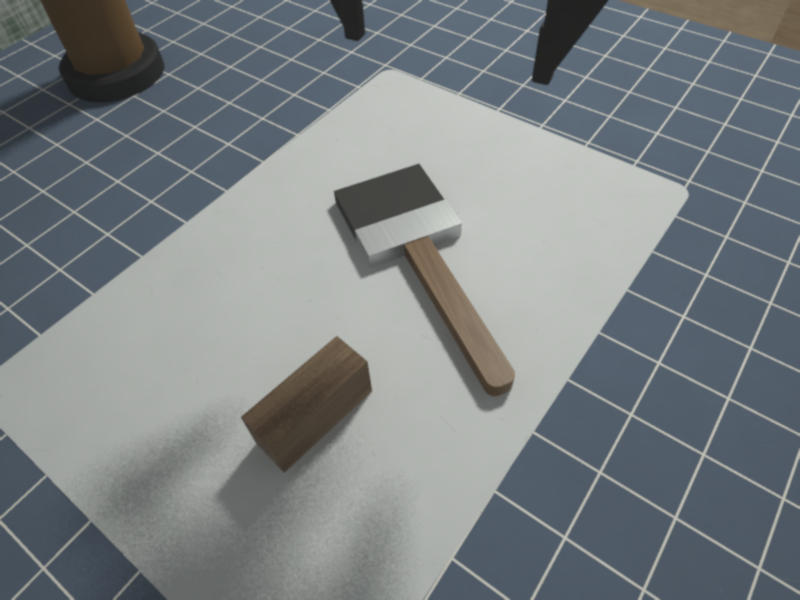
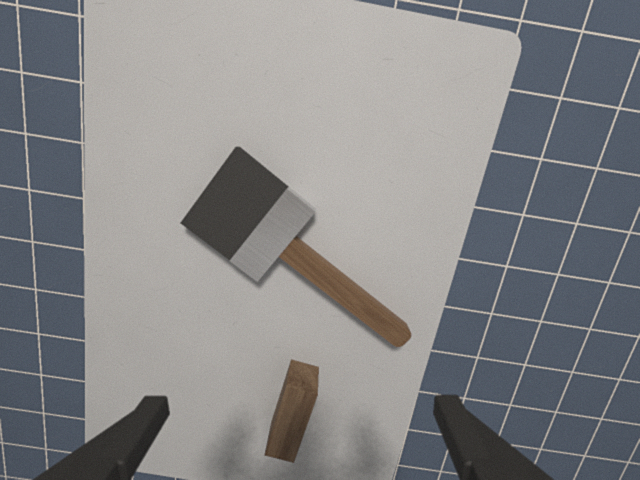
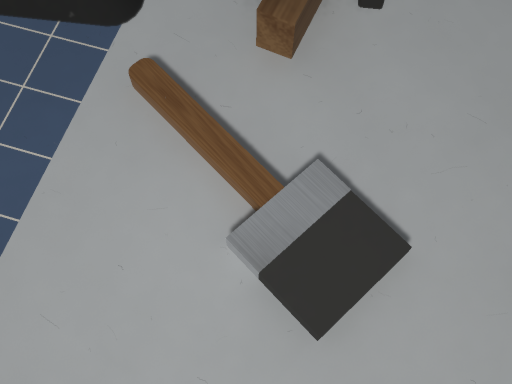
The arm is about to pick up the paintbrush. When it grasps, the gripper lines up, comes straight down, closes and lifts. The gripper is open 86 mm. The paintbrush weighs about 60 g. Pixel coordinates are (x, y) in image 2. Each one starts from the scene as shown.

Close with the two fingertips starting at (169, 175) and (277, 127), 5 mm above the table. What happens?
It slips out as the fingers close.

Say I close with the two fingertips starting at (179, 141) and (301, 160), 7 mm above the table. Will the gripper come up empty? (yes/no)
yes

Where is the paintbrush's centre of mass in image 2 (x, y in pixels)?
(284, 243)
